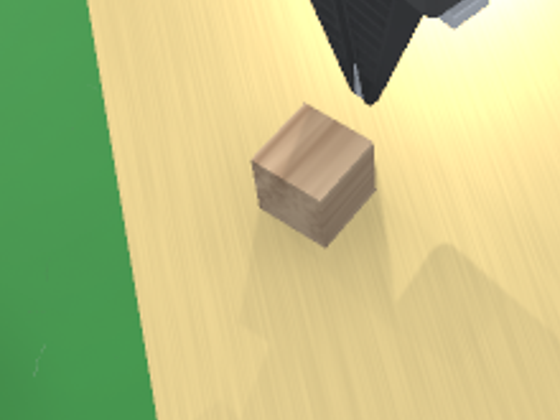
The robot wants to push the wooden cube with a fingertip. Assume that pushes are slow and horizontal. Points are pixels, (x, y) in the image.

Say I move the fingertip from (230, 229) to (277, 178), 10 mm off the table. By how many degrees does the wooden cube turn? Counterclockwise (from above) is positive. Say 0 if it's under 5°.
-17
